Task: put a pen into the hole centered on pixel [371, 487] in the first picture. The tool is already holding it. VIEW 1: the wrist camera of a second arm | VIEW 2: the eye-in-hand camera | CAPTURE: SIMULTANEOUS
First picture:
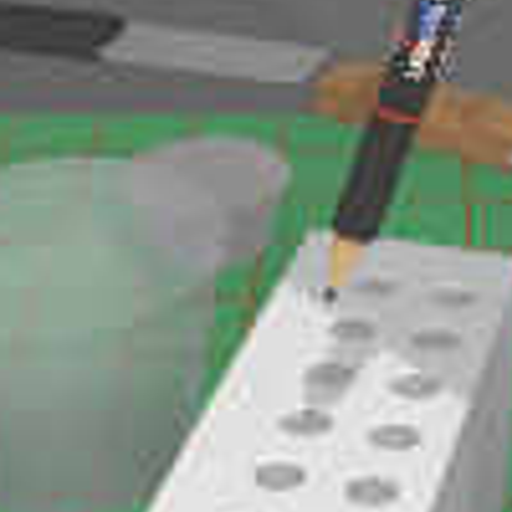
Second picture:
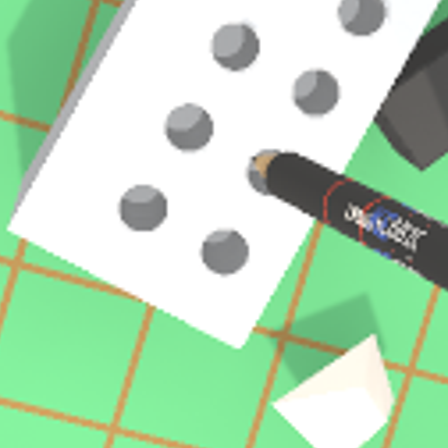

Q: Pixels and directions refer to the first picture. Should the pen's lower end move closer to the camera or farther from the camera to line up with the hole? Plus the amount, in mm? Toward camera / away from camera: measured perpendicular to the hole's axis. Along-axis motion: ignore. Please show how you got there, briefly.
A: Leading end at [327, 303], hole at [371, 487]
Gap along the axis ≈ 31.7 mm
Pushed straight in, it lands at [327, 469]
Its miss has a component of 18.1 px farther from the camera
Scale that way ≈ 3.73 px/mm
Offset = 18.1 / 3.73 = 4.9 mm
Answer: closer, 4.9 mm
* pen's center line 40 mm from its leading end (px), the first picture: [411, 75]
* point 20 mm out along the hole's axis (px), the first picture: [373, 384]
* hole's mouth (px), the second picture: [271, 172]
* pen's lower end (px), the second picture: [253, 158]
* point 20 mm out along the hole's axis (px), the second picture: [283, 189]
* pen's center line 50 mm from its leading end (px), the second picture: [399, 232]
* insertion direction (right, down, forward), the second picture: [-0.22, -0.15, 0.97]
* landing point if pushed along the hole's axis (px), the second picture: [237, 134]
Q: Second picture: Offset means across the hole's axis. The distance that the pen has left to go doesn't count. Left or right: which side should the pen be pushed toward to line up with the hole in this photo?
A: right
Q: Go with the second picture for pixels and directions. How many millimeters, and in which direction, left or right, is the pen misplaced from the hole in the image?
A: 5.5 mm, left
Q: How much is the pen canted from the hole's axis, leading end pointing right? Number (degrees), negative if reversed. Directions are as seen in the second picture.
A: -17
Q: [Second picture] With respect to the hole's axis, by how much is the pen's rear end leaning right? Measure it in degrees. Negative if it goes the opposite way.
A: +17
